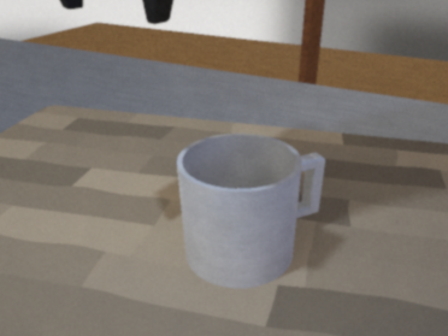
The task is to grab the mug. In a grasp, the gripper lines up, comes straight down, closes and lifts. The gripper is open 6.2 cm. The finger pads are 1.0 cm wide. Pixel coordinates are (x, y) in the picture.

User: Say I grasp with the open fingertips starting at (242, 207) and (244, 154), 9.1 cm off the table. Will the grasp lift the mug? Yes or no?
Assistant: No
